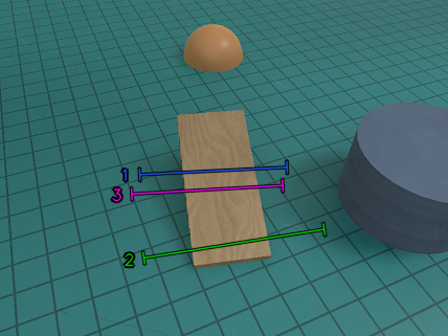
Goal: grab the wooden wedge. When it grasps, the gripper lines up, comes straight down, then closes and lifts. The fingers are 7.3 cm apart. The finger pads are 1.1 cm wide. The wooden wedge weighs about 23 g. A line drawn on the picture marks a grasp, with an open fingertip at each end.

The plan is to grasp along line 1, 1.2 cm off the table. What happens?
It's held firmly, and lifts cleanly.
